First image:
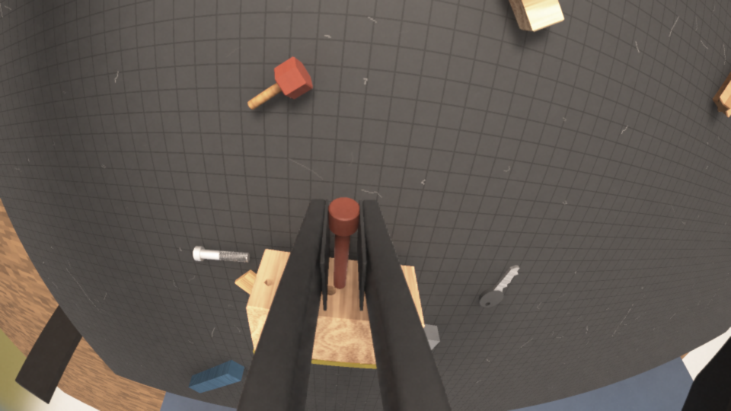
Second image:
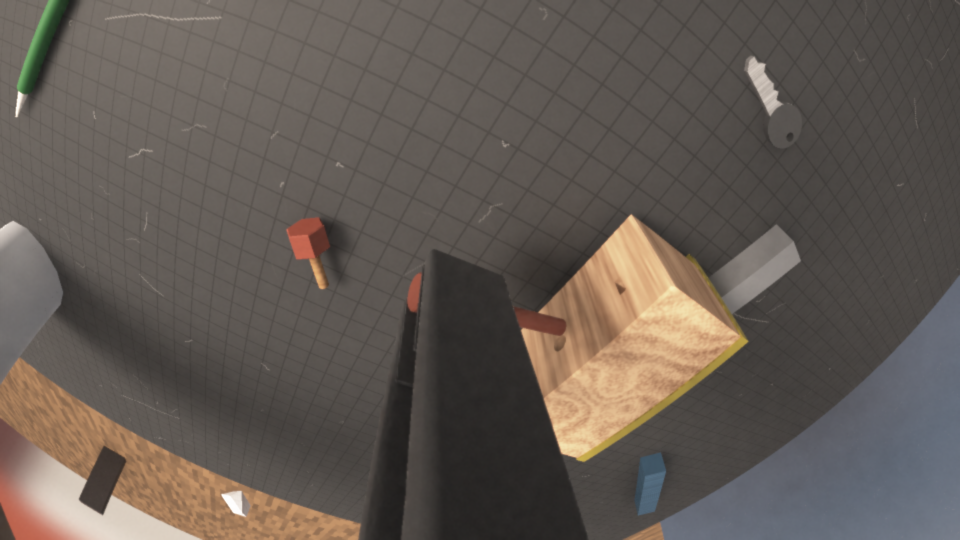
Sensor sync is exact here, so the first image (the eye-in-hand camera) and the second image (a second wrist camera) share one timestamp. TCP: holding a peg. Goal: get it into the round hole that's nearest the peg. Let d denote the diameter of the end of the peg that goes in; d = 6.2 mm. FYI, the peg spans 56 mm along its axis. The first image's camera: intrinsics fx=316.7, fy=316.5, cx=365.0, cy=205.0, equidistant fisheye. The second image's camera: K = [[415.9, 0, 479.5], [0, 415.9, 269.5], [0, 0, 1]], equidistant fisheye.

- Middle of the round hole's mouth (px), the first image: x=329, y=290
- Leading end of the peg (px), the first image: x=339, y=283
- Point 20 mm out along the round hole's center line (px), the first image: x=333, y=262
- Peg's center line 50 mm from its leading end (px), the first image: x=343, y=217
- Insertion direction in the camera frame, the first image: [-0.16, 0.83, 0.54]
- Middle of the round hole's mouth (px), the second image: x=559, y=343
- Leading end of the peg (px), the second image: x=560, y=327
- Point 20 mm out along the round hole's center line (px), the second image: x=515, y=321
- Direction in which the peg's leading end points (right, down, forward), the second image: [0.85, 0.25, 0.47]
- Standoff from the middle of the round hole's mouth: 3.2 mm
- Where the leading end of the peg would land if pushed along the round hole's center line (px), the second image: x=566, y=330
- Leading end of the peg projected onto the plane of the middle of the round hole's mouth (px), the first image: x=338, y=287
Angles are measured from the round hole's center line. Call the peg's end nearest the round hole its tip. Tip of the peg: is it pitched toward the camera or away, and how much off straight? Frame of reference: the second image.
Away, 9°
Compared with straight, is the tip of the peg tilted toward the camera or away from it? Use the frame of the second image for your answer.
The tip is tilted 9° away from the camera.
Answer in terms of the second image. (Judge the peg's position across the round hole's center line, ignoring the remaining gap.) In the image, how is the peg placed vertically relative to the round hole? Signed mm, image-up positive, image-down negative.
+5.0 mm
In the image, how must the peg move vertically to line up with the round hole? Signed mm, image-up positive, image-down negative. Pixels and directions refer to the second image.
-5.0 mm
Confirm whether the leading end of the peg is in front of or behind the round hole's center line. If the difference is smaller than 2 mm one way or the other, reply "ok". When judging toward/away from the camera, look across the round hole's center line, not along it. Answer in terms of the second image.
ok
